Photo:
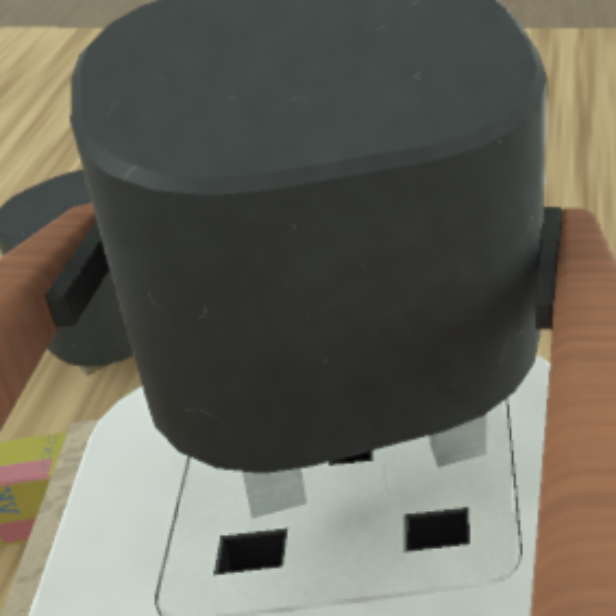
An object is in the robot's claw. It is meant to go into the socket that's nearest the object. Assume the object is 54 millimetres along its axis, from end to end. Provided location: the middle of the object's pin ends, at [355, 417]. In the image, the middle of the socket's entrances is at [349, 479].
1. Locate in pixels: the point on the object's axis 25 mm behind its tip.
[339, 272]
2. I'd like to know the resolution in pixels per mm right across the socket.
8.1
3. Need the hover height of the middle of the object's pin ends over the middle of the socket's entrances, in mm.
6.5
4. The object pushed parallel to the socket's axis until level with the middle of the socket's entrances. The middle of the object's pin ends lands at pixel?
[361, 453]
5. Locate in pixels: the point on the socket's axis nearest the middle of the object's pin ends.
[343, 443]
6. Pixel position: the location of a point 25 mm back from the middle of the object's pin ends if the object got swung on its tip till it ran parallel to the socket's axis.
[332, 264]
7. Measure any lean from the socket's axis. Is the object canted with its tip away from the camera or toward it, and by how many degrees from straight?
Tip away from the camera, 4.1°
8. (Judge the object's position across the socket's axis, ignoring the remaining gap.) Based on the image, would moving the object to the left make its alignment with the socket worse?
No
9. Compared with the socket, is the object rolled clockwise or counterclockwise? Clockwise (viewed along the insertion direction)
counterclockwise
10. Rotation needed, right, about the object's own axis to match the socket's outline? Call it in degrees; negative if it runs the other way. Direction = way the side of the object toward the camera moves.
-13.1
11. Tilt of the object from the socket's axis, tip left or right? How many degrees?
1.3° left
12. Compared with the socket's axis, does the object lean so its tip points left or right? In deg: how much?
1.3° left
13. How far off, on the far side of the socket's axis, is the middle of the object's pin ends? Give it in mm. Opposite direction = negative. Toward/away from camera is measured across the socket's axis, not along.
4.0
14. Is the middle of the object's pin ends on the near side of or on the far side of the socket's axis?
far side
